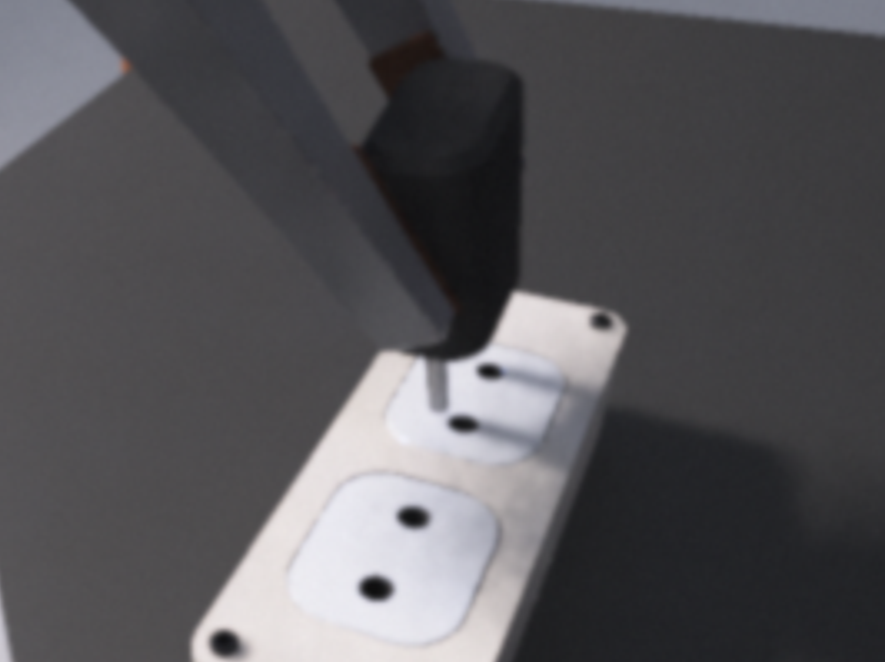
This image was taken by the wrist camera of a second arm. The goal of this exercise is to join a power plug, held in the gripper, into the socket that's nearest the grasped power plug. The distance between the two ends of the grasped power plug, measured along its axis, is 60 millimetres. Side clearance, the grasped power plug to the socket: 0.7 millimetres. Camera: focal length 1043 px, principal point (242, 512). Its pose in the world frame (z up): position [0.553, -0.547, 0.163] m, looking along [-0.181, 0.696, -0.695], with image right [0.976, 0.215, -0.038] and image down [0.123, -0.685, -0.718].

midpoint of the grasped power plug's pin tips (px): (454, 374)
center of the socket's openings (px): (477, 396)
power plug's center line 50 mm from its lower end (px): (444, 161)
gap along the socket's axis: 4.0 mm
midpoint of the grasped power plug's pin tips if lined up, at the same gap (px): (479, 381)
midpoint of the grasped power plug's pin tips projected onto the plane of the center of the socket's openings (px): (452, 390)
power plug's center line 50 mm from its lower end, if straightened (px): (484, 138)

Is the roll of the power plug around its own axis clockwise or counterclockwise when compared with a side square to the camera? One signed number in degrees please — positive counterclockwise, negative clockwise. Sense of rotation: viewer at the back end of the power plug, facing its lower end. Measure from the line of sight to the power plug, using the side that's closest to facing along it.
-20

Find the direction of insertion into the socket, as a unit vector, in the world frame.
[0.00, 0.00, -1.00]

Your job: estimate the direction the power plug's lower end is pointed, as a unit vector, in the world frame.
[0.12, 0.15, -0.98]

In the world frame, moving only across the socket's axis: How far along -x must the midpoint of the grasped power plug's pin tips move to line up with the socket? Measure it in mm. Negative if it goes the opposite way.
-5.2

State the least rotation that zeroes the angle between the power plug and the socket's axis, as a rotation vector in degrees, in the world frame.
[-9, 7, 0]

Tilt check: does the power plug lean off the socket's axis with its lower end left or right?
right

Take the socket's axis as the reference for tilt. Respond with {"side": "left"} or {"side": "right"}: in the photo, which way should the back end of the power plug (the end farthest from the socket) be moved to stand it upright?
{"side": "right"}

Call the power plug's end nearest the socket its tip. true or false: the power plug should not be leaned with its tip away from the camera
true

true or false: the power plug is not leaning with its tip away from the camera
false
